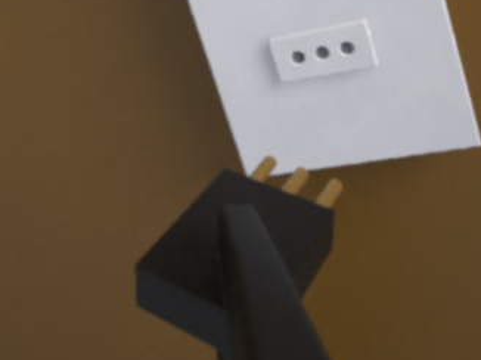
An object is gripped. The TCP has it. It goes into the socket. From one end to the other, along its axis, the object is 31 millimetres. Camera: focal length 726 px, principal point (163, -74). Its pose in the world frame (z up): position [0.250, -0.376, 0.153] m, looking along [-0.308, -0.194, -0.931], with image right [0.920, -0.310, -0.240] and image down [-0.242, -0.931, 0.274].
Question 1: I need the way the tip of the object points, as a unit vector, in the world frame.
[0.33, -0.08, -0.94]
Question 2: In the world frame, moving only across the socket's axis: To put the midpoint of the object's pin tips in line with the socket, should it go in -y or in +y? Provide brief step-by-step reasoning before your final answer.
Move right ≈ 1.3 mm, along [0.94, -0.34, 0.00]
Move away from the camera ≈ 2.2 mm, along [-0.34, -0.94, 0.00]
y: 1.3 × -0.34 + 2.2 × -0.94 = -2.5 mm
So: -y
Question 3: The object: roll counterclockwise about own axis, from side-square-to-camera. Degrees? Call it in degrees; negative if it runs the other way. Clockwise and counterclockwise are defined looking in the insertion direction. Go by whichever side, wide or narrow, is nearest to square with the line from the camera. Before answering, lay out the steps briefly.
Across its tip, its midline runs from (265, 159) to (342, 187)
Square to the camera, that would run from (269, 145) to (336, 201)
So it's rolled about 27° counterclockwise
So: 27
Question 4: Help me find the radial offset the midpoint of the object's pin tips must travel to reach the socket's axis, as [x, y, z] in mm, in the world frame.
[0.5, -2.5, 0.0]
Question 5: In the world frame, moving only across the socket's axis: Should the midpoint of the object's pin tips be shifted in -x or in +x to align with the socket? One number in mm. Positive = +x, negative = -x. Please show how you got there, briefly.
Move right ≈ 1.3 mm, along [0.94, -0.34, 0.00]
Move away from the camera ≈ 2.2 mm, along [-0.34, -0.94, 0.00]
x: 1.3 × 0.94 + 2.2 × -0.34 = 0.5 mm
So: 0.5
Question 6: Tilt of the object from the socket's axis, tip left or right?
Right
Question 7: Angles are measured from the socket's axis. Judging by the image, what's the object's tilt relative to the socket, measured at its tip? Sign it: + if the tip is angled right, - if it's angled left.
20°
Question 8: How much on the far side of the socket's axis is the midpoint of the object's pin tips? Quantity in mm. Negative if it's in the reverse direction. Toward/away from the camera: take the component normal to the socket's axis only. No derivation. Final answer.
-2.2
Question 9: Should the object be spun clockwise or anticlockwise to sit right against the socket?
anticlockwise
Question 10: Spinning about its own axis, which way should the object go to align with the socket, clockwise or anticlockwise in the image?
It should go anticlockwise.
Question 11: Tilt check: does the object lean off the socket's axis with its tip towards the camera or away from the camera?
Towards
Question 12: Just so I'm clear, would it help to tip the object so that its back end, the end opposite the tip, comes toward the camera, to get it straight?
Yes
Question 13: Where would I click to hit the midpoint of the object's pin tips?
(302, 173)
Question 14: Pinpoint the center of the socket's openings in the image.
(321, 53)
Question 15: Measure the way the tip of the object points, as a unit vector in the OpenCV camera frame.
[0.55, -0.26, 0.79]
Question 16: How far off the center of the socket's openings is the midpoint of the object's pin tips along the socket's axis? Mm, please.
44.8 mm
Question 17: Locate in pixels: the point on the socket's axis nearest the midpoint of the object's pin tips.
(310, 187)
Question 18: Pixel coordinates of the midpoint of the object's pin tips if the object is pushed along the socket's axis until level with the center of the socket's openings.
(316, 42)
